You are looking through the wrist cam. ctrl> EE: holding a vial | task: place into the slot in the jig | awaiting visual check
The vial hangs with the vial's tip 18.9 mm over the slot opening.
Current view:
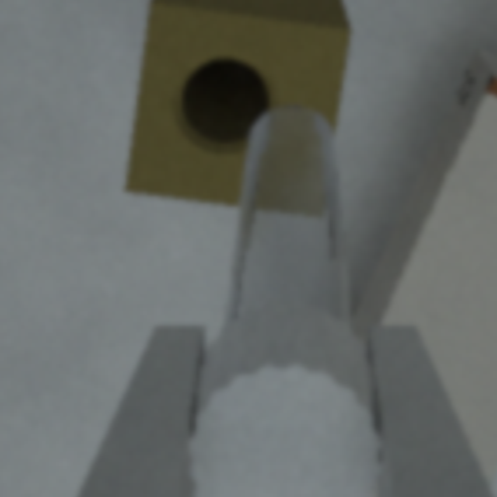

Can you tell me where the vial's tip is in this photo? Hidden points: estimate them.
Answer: (292, 146)
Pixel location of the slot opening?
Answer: (225, 103)
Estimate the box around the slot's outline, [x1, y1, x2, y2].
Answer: [180, 59, 269, 146]
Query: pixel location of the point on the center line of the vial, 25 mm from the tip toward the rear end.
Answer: (290, 216)
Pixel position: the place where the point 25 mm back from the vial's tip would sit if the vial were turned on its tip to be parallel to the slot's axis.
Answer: (296, 216)
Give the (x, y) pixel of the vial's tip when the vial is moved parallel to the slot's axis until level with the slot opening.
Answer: (289, 105)
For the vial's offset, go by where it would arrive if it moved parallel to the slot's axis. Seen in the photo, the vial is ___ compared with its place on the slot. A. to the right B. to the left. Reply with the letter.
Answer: A
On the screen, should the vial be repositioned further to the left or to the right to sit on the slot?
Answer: It should be repositioned further to the left.
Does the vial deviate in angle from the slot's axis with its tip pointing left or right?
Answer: right
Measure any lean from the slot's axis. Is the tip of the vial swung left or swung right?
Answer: It's swung right.
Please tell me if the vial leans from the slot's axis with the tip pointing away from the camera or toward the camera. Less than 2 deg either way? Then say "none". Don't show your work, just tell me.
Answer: none
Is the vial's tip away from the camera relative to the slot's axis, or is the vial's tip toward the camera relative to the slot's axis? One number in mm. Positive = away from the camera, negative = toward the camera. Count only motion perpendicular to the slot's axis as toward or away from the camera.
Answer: 0
